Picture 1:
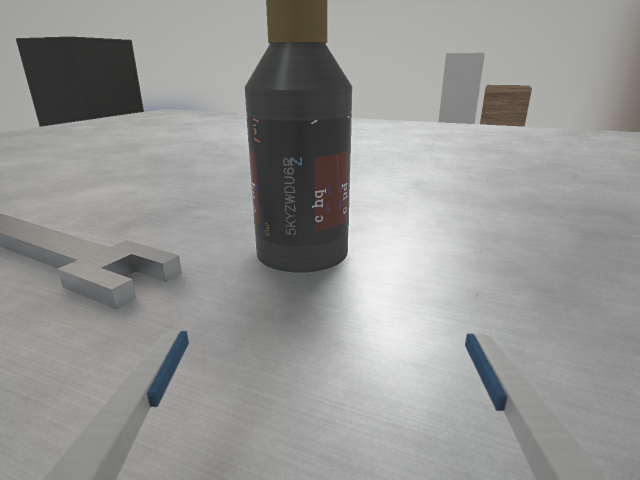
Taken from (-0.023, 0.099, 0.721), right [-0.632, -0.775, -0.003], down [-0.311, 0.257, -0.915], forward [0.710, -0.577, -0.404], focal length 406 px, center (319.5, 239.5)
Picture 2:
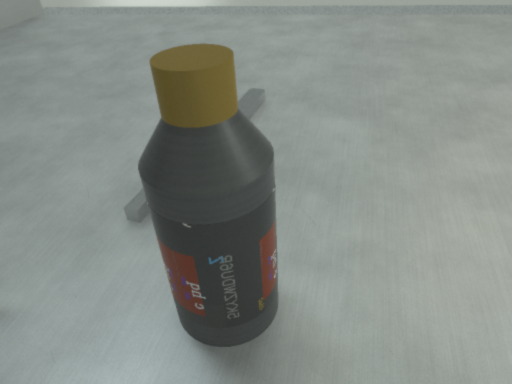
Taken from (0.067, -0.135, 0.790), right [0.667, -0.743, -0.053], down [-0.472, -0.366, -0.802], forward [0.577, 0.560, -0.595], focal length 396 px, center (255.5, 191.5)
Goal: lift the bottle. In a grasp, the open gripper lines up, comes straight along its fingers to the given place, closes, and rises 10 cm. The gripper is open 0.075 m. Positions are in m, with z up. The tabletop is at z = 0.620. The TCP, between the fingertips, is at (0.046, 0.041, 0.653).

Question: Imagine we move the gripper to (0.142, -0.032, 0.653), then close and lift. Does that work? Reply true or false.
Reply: true
